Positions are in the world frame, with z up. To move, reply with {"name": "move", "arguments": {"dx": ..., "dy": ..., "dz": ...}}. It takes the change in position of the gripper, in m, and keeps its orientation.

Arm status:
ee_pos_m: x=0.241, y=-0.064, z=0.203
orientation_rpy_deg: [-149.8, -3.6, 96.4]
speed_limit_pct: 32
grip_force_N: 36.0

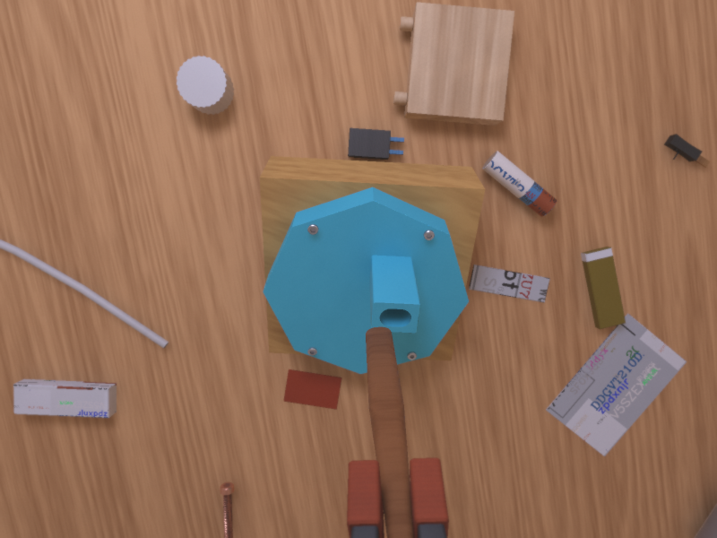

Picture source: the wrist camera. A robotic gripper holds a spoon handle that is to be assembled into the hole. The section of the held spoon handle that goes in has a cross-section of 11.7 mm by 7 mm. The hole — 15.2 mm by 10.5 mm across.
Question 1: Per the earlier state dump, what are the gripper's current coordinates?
x=0.241, y=-0.064, z=0.203
